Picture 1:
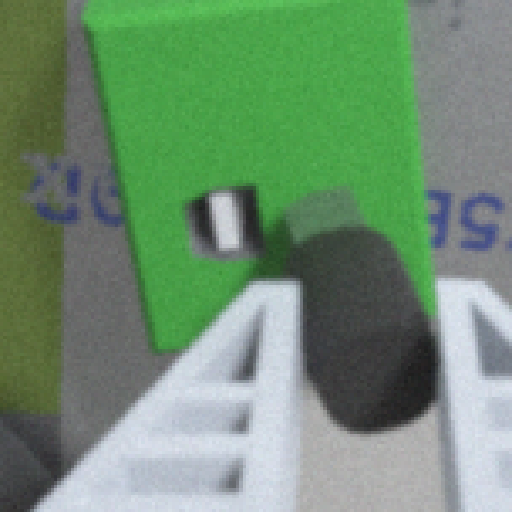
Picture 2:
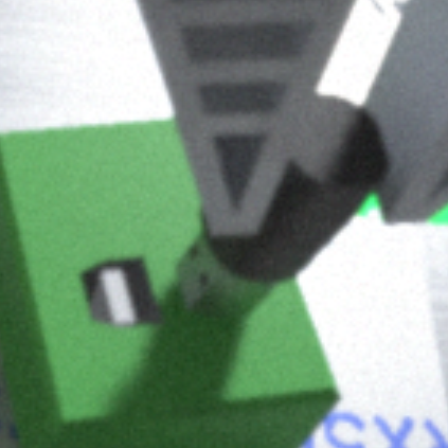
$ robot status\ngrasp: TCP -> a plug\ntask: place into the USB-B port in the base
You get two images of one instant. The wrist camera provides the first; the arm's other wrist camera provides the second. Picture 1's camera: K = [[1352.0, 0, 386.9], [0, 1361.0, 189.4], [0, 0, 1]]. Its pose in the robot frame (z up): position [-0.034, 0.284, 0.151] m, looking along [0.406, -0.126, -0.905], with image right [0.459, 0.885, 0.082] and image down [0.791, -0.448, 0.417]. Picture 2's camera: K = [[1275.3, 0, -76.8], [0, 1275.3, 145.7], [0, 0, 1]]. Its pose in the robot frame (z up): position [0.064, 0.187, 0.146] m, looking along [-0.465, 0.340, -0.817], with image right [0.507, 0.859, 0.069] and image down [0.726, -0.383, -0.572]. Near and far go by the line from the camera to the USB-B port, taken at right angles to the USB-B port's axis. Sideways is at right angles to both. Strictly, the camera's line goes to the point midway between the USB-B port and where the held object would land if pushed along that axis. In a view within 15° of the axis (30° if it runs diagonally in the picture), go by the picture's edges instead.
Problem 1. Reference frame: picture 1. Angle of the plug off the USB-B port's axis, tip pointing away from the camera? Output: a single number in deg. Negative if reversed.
-1
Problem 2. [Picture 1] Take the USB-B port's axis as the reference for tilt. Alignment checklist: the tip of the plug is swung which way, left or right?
left
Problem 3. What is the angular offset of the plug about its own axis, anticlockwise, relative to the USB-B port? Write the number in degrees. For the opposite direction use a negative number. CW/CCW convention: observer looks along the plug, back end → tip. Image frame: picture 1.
1
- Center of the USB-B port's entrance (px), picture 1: [224, 225]
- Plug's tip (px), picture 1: [320, 223]
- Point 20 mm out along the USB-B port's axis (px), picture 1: [219, 319]
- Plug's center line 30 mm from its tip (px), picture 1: [380, 378]
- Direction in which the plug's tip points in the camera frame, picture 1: [-0.22, -0.43, 0.88]
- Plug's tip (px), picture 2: [209, 287]
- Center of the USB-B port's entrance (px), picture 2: [119, 292]
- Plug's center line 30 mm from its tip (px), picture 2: [332, 141]
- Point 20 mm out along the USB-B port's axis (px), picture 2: [157, 197]
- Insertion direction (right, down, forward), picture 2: [-0.07, 0.57, 0.82]
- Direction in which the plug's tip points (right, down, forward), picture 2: [-0.21, 0.55, 0.81]
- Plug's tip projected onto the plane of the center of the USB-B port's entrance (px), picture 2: [207, 290]
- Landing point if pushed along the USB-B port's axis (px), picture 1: [320, 220]
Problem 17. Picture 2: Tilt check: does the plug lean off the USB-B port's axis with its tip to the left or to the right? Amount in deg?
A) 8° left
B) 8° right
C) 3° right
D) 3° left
A
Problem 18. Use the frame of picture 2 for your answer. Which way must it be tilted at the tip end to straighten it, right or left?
right
